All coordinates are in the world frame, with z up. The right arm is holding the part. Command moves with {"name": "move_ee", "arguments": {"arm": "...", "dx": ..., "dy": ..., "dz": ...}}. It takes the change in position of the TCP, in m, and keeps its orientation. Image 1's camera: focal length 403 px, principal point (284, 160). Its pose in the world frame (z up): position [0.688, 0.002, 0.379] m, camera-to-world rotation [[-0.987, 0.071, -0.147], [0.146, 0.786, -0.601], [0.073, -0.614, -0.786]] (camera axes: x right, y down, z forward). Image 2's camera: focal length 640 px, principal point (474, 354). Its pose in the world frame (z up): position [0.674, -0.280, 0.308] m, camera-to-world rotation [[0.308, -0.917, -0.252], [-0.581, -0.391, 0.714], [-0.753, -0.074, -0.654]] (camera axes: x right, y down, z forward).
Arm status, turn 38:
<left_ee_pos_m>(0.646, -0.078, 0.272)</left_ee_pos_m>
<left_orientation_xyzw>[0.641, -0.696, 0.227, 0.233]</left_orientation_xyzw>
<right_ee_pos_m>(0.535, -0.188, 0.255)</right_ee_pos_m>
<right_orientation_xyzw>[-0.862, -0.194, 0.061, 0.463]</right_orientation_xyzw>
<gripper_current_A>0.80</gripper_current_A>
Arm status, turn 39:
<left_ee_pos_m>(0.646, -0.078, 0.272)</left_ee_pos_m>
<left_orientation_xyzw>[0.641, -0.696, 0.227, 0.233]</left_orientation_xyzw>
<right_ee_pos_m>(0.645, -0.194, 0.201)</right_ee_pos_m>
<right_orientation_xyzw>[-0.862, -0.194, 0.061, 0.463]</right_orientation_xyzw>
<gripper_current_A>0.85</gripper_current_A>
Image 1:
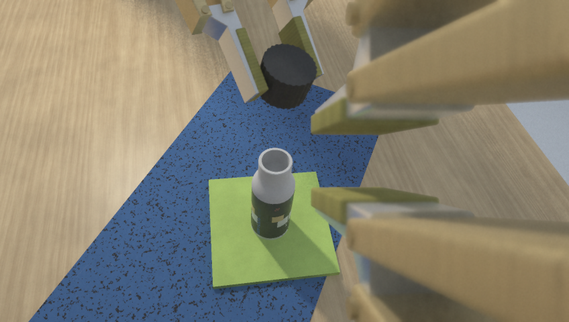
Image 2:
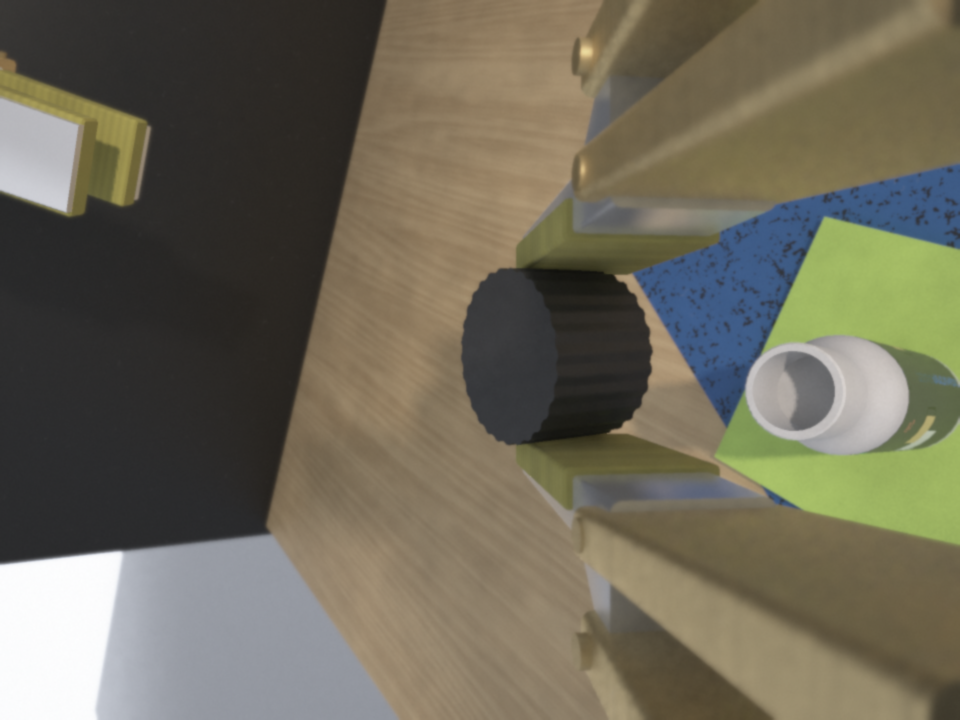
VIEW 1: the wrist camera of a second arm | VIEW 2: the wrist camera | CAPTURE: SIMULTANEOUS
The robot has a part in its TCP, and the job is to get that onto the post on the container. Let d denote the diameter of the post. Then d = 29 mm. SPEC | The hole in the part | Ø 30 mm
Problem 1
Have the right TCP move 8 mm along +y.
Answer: {"name": "move_ee", "arguments": {"arm": "right", "dx": 0.000, "dy": 0.008, "dz": 0.000}}
